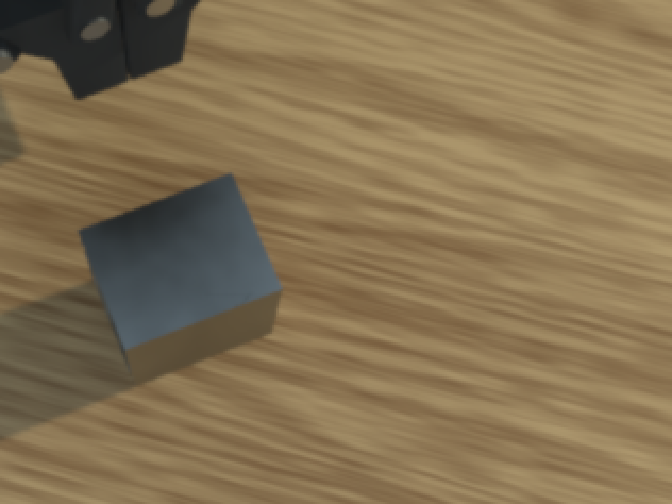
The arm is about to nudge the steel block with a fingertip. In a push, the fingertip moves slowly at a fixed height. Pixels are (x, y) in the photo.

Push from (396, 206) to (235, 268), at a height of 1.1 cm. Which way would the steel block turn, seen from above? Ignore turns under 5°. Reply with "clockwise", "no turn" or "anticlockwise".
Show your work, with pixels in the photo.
In the photo, it goes mostly left.
The center of mass is at (180, 285). Projected to the push's height, it's at (181, 289).
The push's line passes through the center of mass.
Pushing left, through the center of mass, slides it with almost no turn.
Answer: no turn
